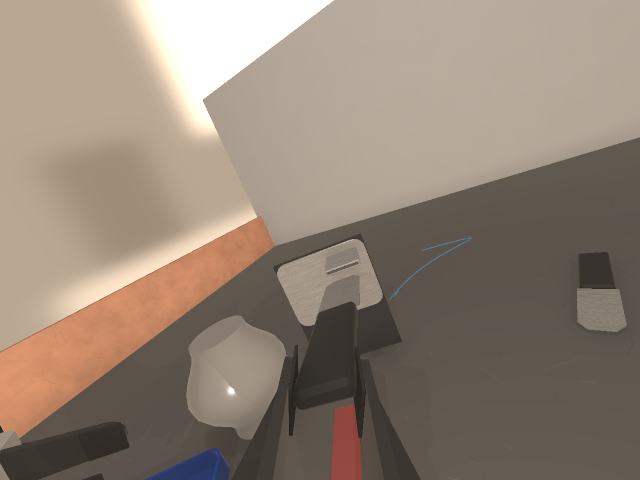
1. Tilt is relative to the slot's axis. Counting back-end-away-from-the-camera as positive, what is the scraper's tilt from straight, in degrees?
-4 degrees
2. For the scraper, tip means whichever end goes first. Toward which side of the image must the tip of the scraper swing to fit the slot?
Left
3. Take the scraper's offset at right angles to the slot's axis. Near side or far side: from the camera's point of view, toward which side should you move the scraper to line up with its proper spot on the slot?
Near side
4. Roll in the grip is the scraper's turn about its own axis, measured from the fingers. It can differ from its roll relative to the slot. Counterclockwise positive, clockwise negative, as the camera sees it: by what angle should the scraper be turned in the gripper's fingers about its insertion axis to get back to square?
-25°
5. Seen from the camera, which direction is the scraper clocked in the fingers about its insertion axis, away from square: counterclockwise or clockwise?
counterclockwise
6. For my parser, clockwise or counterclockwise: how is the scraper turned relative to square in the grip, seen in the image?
counterclockwise
